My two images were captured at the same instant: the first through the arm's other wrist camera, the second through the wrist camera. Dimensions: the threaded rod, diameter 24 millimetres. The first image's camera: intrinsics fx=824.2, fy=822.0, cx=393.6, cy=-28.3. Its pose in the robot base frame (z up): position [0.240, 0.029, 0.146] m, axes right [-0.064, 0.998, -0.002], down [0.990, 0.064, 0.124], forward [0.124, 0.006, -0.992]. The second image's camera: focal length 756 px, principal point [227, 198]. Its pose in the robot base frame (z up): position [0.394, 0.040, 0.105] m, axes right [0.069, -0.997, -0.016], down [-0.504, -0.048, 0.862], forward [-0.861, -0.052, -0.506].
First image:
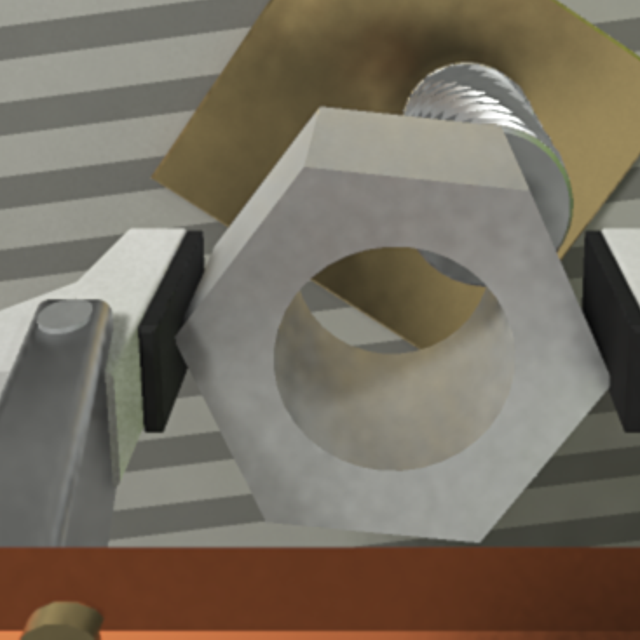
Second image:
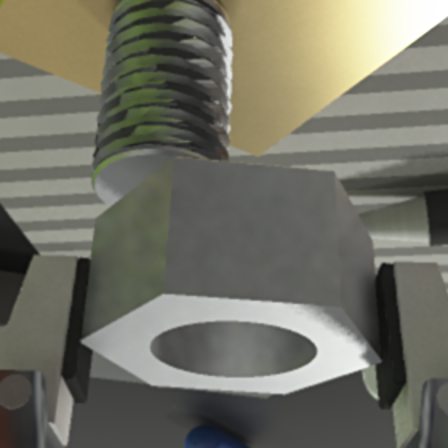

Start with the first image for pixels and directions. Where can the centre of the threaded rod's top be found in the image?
[489, 208]

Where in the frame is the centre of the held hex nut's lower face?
[392, 263]

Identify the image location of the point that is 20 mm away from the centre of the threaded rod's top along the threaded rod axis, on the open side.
[509, 282]

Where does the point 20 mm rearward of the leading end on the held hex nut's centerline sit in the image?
[394, 358]

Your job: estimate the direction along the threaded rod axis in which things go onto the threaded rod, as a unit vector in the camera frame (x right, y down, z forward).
[0.00, -0.12, 0.99]

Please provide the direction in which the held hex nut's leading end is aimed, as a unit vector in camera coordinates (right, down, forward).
[-0.01, -0.13, 0.99]

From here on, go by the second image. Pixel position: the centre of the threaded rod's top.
[159, 190]

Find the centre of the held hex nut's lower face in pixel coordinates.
[236, 228]

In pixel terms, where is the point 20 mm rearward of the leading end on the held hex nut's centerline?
[233, 349]

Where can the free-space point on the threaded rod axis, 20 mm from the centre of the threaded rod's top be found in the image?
[151, 300]

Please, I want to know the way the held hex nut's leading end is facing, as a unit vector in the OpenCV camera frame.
[0.03, -0.86, 0.51]

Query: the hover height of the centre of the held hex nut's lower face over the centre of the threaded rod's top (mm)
8.8 mm

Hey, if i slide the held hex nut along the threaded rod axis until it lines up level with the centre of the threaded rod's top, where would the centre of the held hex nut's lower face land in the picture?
[237, 180]

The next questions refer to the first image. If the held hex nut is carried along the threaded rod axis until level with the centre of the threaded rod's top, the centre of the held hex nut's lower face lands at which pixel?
[392, 232]

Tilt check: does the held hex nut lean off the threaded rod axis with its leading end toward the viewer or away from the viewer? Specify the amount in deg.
0 degrees

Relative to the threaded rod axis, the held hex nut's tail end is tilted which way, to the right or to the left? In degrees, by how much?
right, 1 degree

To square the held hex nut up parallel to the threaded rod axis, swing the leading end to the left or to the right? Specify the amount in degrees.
right, 1 degree

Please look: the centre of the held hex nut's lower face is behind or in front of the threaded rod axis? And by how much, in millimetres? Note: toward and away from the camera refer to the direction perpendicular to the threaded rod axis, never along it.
behind, 1.7 mm

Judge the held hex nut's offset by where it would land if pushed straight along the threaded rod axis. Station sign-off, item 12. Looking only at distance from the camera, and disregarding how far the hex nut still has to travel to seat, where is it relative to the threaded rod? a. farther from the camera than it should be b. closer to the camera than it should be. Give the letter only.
a
